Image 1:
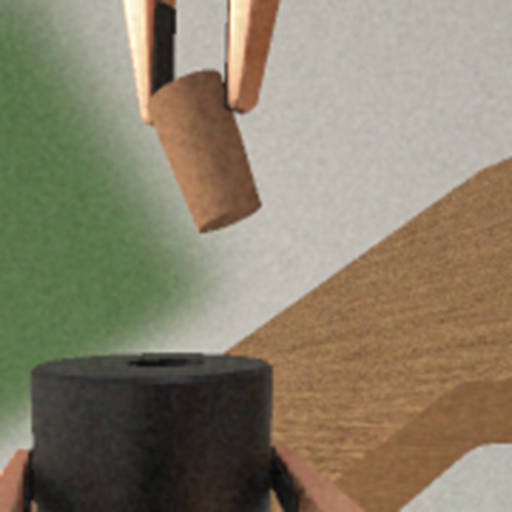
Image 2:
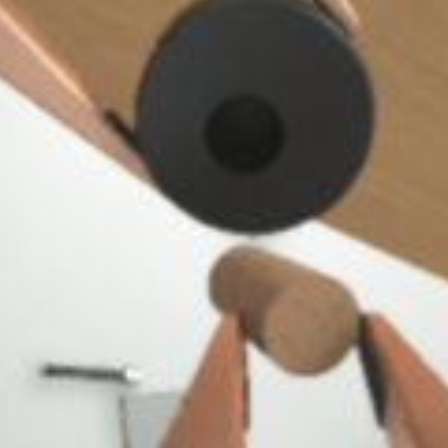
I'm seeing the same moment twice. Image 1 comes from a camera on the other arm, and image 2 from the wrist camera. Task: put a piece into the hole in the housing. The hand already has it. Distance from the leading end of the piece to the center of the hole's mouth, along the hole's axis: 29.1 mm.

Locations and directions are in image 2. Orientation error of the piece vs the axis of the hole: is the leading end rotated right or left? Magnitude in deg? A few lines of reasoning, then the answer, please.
Leading end at (242,282)
20 mm back along its center line: (288,311)
If it were straight, that would be at (245,323)
The difference has a component of 43.2 px right
At about 6.08 px/mm, that's 43.2 / 6.08 = 7.1 mm
Its tail end leans asin(7.1 / 20) = 21° that way, so its leading end points left
So: left, 21°

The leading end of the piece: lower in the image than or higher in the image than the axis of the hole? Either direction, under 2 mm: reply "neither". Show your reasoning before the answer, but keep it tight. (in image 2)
Leading end at (242,282), hole at (244,134)
Gap along the axis ≈ 29.1 mm
Pushed straight in, it lands at (239,235)
Its miss has a component of 101.0 px toward the bottom of the picture
Scale that way ≈ 4.76 px/mm
Offset = 101.0 / 4.76 = 21.2 mm
So: lower
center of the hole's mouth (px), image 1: (166,362)
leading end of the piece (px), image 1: (229,218)
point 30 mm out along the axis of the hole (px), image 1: (164,210)
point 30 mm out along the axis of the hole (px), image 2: (248,169)
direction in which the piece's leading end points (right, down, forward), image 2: [-0.36, -0.25, 0.90]
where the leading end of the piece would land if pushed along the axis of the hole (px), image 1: (229,354)
